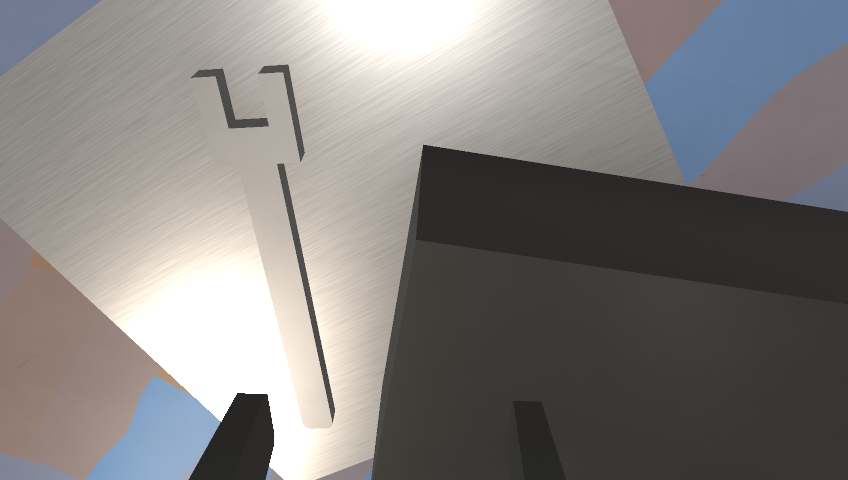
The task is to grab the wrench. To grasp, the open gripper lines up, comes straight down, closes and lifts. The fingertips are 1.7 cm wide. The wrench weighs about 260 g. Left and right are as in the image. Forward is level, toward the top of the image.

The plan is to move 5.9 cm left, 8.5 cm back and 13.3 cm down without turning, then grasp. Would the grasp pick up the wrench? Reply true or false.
true
